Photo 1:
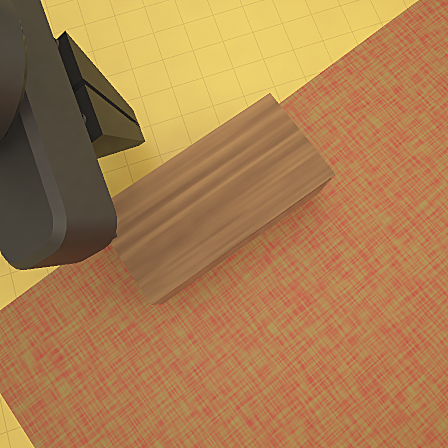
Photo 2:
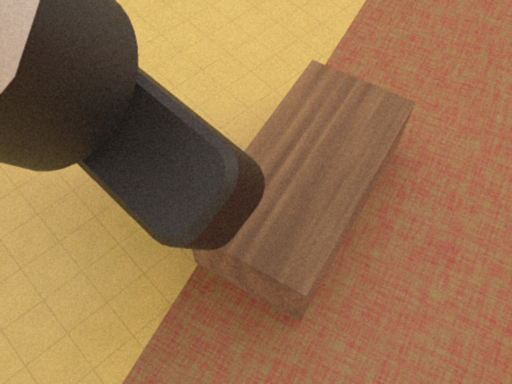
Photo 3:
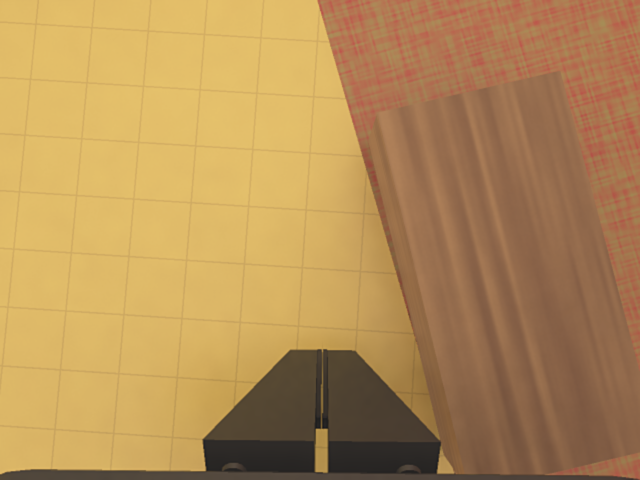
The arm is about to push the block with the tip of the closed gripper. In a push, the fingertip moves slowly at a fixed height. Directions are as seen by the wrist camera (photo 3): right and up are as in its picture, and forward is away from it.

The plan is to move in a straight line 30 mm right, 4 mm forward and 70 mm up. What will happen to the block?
It slides, and turns clockwise by about 25° (seen from above).

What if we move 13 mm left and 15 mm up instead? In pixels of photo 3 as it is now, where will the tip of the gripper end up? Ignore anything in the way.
(277, 302)

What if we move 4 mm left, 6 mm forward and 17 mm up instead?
(309, 295)
